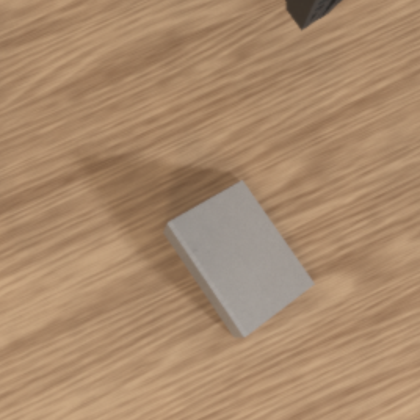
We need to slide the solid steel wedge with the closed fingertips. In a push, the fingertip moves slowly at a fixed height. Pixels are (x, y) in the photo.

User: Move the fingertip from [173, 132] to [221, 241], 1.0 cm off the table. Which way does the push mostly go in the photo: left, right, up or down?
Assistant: down

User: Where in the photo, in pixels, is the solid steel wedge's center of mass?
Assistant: [230, 263]

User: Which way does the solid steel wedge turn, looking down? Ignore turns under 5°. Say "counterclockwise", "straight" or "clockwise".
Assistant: straight
